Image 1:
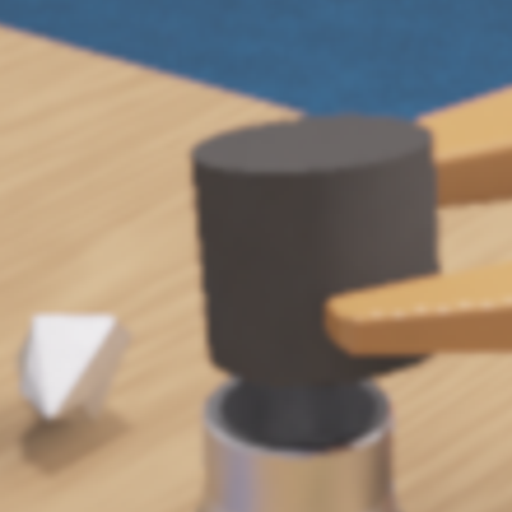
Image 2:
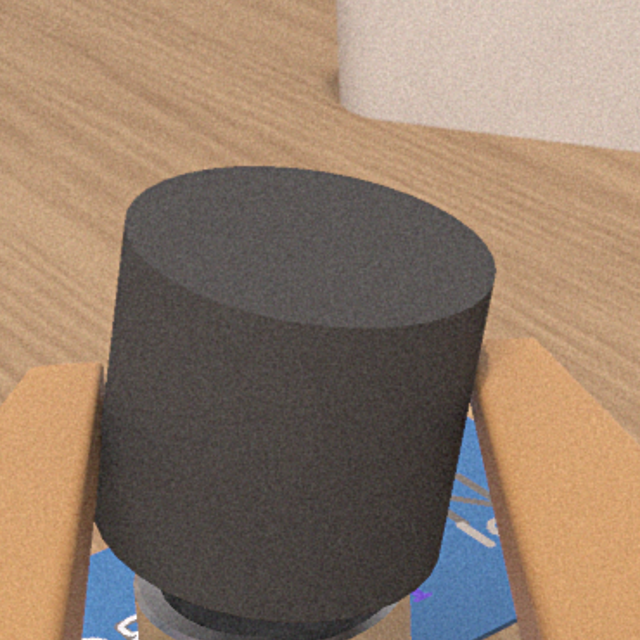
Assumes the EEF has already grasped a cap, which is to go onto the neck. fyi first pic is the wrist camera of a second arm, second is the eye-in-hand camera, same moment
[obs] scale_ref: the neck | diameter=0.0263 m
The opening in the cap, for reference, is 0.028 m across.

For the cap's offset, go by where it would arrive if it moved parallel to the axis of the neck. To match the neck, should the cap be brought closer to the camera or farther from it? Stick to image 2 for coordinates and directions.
Farther
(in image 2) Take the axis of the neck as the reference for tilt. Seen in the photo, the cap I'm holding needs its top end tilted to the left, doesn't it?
Yes
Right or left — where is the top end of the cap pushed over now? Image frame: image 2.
It is pushed over to the right.
